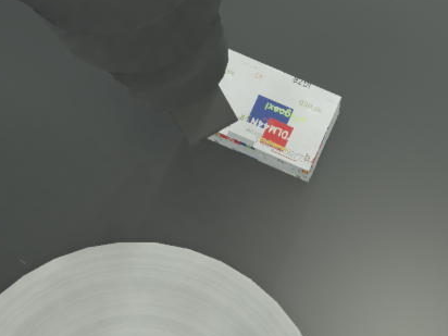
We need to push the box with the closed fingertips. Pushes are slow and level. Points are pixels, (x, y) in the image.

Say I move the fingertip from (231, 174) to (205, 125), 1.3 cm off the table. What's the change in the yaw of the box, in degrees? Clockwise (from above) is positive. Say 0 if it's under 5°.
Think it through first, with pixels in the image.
In the image, it goes mostly up.
The center of mass is at (263, 114).
The push's line passes left of the center of mass.
Pushing up, left of the center of mass, turns it clockwise.
Answer: 19
